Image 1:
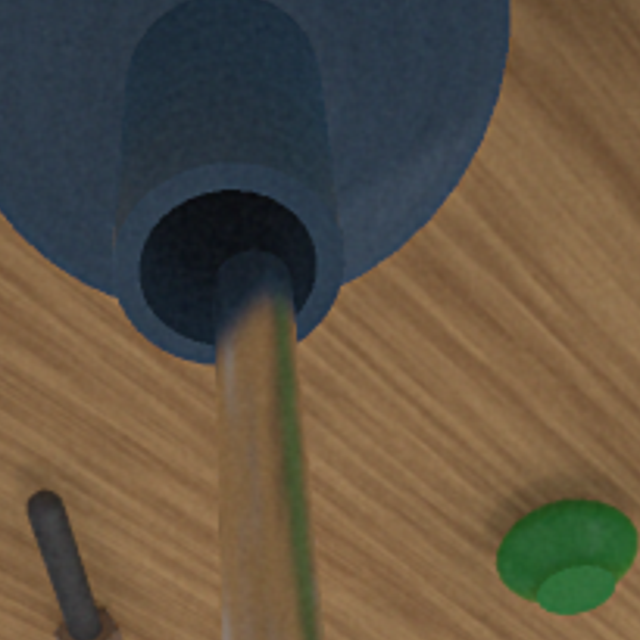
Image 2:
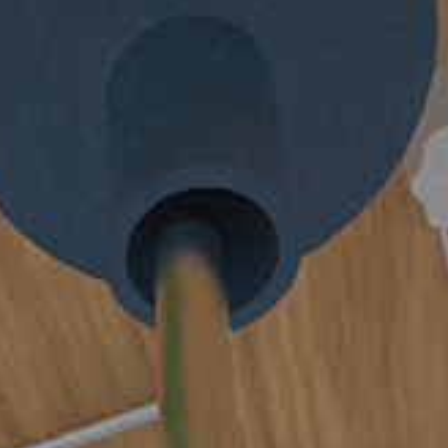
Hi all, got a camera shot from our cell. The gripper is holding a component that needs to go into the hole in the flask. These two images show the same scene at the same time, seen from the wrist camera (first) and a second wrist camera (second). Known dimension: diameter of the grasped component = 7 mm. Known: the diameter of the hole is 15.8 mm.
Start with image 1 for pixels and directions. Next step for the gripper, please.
It's lined up and straight, so push it straight in.
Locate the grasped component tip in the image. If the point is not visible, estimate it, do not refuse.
(252, 285)
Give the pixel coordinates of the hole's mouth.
(227, 272)
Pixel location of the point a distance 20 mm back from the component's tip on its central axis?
(261, 438)
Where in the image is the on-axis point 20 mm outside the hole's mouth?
(232, 423)
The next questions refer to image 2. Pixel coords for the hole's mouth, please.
(201, 257)
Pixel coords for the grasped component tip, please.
(188, 250)
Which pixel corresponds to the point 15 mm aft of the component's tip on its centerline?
(193, 348)
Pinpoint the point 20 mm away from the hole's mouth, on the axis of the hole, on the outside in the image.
(212, 389)
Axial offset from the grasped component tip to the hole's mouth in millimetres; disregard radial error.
1.2 mm
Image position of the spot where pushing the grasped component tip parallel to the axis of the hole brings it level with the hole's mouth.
(187, 243)
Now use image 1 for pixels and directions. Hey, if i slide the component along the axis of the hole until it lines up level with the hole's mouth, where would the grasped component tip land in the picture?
(251, 277)
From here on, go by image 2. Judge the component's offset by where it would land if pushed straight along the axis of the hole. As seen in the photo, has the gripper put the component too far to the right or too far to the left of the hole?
It has put it too far to the left.
